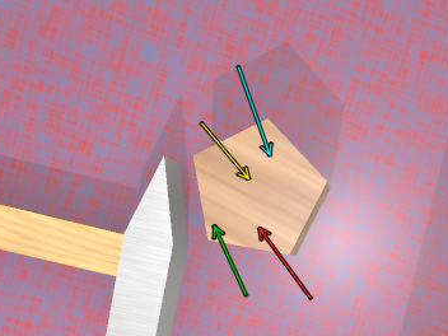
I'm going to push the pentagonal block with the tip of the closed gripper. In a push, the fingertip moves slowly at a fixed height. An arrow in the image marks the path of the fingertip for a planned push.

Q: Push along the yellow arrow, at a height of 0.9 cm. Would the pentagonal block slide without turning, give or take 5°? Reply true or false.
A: true
